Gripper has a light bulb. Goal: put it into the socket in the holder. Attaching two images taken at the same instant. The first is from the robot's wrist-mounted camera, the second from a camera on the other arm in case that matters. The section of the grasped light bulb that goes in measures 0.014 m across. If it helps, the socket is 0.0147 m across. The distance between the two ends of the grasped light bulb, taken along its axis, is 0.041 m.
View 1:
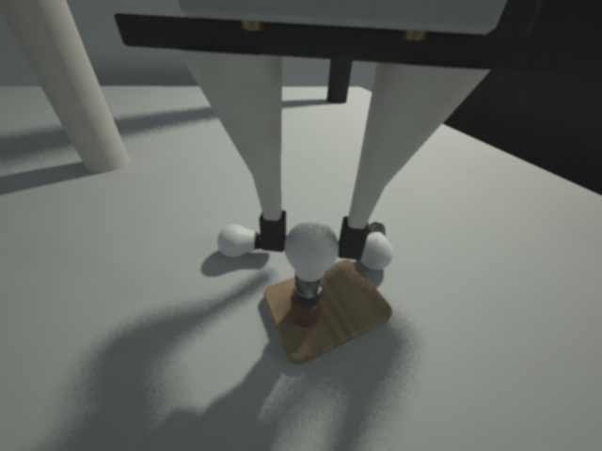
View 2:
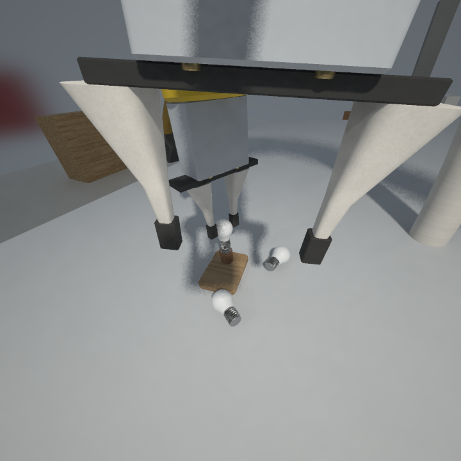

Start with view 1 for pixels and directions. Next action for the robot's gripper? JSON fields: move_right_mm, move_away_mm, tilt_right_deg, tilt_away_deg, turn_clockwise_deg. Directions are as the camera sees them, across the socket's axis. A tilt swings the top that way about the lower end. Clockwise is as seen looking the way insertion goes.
{"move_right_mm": 0.0, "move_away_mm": -0.1, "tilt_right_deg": 0, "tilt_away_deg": 0, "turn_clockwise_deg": 0}
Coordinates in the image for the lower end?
(307, 287)
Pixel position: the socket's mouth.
(306, 295)
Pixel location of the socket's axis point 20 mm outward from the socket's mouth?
(309, 271)
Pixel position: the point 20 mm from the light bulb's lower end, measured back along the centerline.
(310, 261)
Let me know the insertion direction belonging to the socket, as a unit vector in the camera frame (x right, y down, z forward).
[-0.05, 0.78, 0.63]
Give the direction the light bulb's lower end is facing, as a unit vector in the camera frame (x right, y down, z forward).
[-0.05, 0.78, 0.63]
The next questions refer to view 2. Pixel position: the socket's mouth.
(225, 250)
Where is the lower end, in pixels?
(225, 246)
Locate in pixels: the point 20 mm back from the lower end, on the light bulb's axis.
(223, 234)
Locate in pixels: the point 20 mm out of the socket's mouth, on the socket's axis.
(224, 238)
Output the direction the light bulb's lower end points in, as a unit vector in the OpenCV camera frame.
[0.08, 0.81, 0.58]
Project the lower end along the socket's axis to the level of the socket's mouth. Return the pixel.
(226, 250)
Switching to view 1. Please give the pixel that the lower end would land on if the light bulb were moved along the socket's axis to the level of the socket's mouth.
(306, 295)
